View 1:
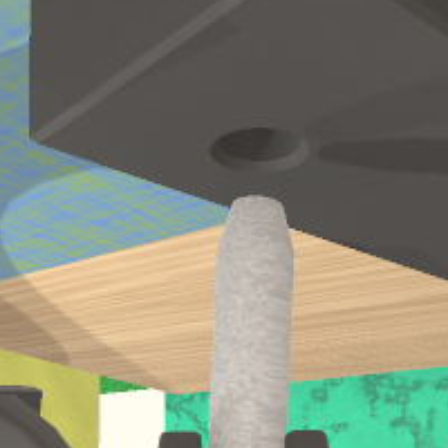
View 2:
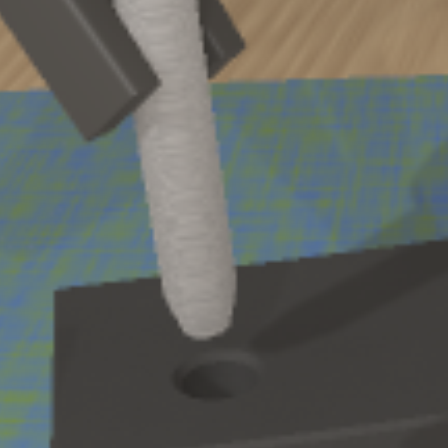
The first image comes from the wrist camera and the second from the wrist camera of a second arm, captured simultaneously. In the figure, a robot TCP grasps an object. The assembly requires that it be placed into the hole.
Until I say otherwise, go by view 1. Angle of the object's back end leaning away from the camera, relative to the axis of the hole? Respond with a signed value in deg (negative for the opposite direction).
0
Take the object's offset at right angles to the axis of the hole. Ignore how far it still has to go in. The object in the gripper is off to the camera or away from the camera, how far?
To the camera, 1 mm.
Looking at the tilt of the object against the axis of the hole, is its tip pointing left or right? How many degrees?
Right, 3°
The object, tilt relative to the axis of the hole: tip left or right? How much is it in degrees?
Right, 3°
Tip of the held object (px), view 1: (257, 206)
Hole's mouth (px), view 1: (259, 151)
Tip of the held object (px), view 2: (206, 324)
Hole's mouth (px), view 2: (219, 374)
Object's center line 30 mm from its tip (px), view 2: (166, 73)
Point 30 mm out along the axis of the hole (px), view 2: (190, 126)
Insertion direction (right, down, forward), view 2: [0.11, 0.90, 0.42]
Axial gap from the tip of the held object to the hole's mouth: 6 mm
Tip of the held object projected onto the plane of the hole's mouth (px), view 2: (211, 373)
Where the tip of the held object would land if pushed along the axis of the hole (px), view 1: (256, 147)
